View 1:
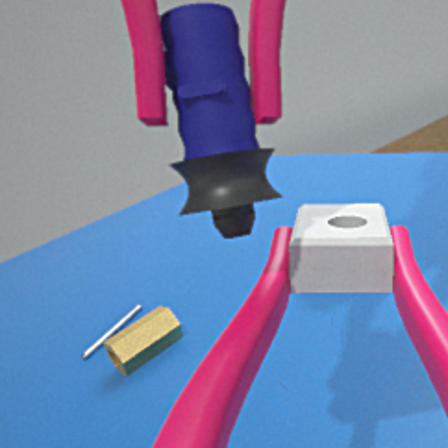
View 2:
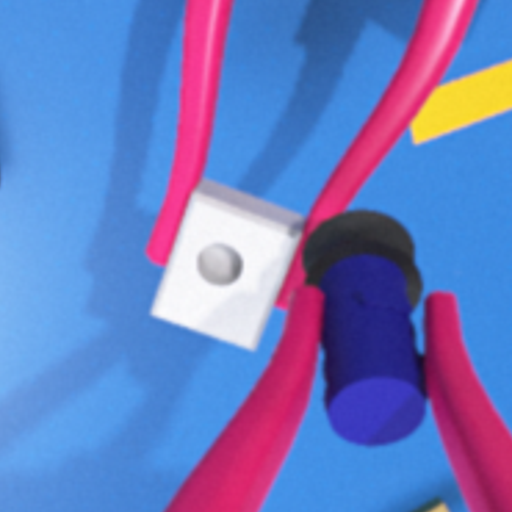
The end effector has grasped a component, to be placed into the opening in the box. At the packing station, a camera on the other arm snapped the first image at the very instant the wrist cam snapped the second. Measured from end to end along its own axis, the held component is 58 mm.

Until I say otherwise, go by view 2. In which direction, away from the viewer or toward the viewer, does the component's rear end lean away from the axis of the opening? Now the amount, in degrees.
Away, 15°

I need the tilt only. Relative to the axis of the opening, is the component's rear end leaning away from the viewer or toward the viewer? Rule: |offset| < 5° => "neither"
Away

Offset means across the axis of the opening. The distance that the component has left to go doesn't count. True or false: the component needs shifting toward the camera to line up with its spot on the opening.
False

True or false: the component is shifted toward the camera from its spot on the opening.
True

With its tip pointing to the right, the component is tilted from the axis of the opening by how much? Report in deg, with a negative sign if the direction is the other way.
-8

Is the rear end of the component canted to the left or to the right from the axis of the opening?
Right

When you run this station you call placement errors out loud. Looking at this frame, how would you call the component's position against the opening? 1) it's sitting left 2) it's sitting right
2

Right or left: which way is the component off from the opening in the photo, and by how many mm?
Right, 32 mm
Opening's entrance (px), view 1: [347, 221]
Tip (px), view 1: [237, 236]
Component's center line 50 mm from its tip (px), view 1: [203, 47]
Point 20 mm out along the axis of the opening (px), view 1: [347, 157]
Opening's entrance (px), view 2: [220, 264]
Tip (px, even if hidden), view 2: [356, 238]
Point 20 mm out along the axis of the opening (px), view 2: [205, 295]
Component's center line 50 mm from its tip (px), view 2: [373, 382]
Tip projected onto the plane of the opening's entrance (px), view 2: [356, 234]
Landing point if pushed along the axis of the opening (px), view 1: [238, 247]

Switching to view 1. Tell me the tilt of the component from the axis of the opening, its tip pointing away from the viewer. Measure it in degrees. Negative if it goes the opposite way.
-14

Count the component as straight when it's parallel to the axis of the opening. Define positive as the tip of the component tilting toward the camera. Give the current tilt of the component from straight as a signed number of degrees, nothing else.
14
